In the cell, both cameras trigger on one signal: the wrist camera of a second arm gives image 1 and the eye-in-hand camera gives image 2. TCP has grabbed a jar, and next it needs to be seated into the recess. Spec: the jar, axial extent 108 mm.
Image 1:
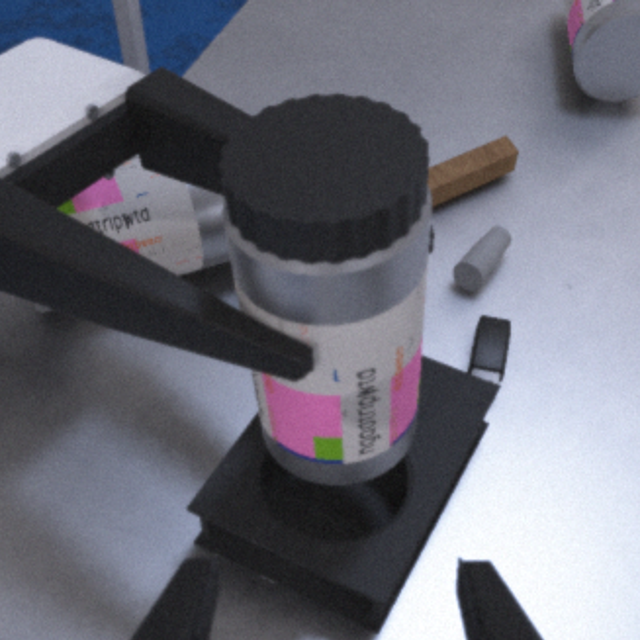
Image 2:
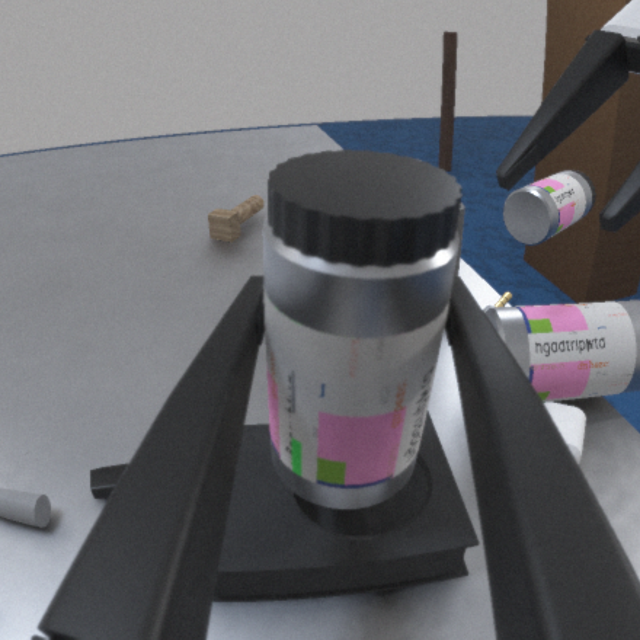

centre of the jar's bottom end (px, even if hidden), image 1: [339, 424]
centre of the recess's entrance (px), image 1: [334, 474]
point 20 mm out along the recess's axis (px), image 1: [336, 441]
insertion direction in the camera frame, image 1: [-0.02, 0.57, 0.82]
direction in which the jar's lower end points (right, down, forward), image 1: [0.06, 0.56, 0.83]
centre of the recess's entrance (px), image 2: [360, 480]
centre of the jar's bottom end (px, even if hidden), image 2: [343, 454]
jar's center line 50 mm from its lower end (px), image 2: [352, 352]
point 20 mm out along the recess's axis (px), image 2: [361, 447]
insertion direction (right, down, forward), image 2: [0.01, 0.93, 0.37]
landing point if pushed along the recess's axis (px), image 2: [343, 487]
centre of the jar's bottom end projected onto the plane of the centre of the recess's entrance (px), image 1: [336, 457]
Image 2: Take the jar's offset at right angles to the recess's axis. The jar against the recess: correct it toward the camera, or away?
away
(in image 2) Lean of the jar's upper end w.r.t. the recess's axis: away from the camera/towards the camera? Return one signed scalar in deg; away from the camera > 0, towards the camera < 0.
-3
